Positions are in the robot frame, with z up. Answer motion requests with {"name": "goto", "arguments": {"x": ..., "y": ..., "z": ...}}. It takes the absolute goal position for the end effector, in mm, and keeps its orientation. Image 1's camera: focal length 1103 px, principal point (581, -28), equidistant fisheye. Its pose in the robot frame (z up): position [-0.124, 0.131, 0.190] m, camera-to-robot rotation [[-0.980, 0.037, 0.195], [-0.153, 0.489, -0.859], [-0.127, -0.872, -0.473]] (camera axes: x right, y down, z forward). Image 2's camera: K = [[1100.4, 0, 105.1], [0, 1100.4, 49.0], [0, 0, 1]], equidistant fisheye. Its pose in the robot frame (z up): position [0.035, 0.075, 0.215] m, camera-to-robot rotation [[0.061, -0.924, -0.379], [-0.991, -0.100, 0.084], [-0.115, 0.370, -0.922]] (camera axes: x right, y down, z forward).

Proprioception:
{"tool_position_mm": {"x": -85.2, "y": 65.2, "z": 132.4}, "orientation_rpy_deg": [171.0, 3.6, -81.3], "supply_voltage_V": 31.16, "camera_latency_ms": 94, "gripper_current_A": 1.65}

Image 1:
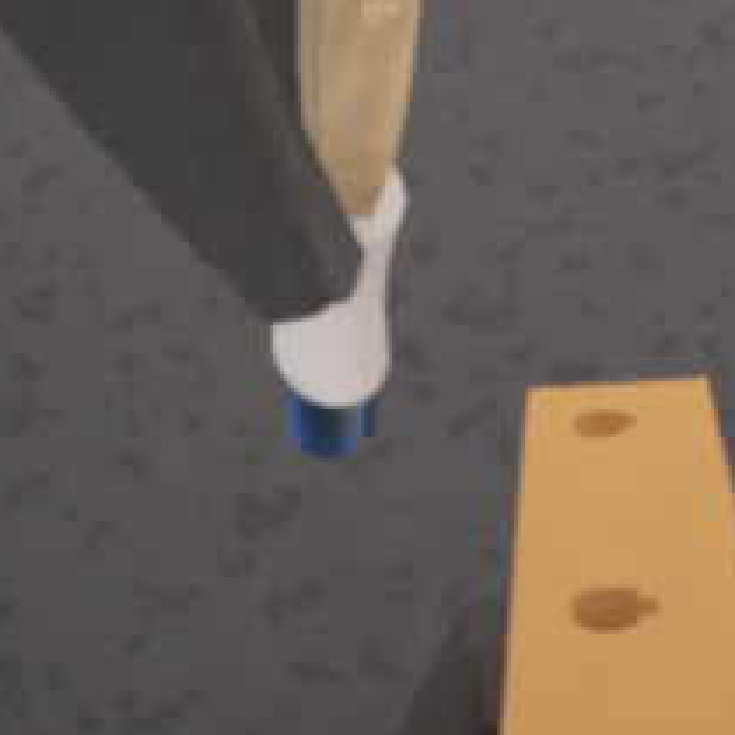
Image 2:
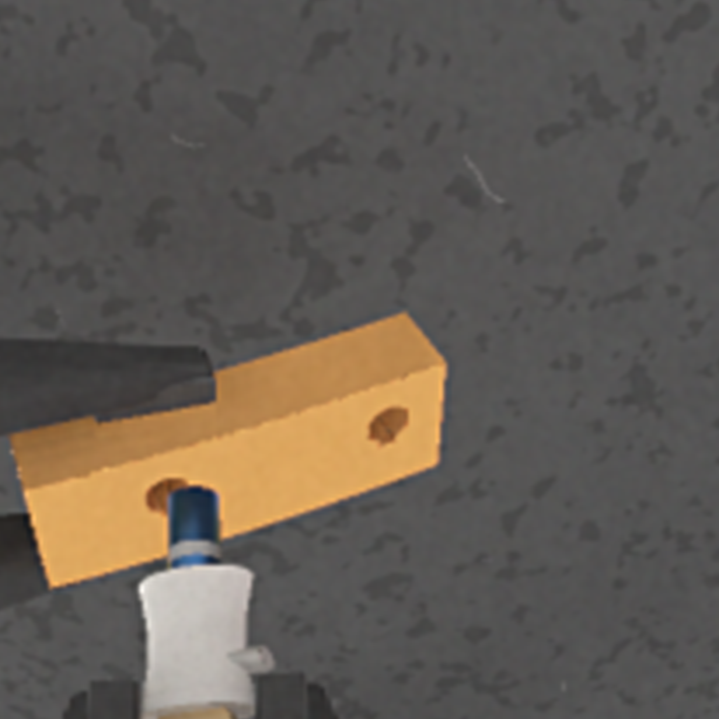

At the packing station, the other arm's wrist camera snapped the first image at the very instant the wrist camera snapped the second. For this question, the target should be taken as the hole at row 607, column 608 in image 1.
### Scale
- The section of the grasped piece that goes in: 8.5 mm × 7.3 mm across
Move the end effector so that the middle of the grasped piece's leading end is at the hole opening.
{"name": "goto", "arguments": {"x": -111.9, "y": 68.1, "z": 106.1}}
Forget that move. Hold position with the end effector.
{"name": "goto", "arguments": {"x": -85.2, "y": 65.2, "z": 132.4}}
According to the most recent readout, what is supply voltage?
31.16 V
